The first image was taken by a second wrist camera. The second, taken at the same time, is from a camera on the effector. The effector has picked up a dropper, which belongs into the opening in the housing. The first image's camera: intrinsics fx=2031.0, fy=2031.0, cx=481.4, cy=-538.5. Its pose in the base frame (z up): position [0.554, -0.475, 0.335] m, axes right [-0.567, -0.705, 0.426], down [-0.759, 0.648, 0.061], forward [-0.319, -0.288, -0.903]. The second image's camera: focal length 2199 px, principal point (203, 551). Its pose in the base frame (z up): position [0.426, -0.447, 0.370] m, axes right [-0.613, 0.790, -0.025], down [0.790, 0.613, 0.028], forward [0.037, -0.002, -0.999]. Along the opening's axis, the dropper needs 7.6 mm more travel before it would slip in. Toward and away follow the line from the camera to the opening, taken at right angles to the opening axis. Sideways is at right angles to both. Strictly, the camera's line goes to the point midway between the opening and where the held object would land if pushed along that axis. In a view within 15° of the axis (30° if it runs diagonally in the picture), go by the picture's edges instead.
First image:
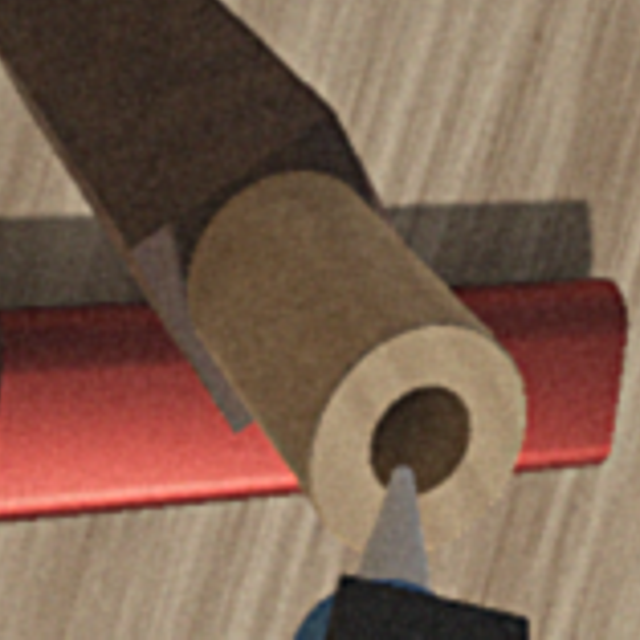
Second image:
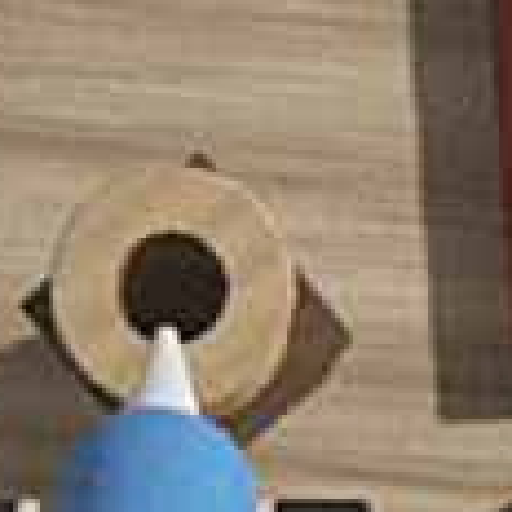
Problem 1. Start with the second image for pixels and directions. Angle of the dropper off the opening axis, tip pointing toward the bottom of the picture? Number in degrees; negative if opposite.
-26

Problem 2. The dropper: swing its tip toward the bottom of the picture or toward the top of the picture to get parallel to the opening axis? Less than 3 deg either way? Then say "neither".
down

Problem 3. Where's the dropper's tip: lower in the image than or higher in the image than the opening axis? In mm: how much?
lower, 5 mm

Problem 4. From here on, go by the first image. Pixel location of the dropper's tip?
(402, 476)

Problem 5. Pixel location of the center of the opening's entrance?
(420, 440)

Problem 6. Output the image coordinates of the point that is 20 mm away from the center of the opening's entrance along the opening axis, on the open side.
(506, 547)

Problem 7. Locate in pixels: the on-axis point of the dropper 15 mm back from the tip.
(395, 556)

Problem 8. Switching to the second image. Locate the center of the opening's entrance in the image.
(171, 288)

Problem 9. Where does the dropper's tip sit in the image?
(165, 337)

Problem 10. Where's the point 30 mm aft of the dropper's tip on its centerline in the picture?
(156, 473)

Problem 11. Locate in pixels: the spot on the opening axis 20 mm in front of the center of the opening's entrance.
(162, 267)

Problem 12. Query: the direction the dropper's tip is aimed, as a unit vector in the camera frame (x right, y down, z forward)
[0.01, -0.47, 0.89]

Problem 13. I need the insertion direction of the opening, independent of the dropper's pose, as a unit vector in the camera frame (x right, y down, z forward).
[0.02, -0.03, 1.00]

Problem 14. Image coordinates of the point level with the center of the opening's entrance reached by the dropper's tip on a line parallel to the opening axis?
(168, 342)

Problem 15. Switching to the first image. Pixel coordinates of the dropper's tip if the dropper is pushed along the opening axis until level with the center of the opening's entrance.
(373, 438)

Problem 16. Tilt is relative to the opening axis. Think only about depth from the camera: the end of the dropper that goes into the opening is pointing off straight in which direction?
Away from the camera

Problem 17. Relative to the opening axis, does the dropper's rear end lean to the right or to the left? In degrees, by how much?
left, 18 deg

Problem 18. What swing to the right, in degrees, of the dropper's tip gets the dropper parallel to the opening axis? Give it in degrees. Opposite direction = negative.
-18
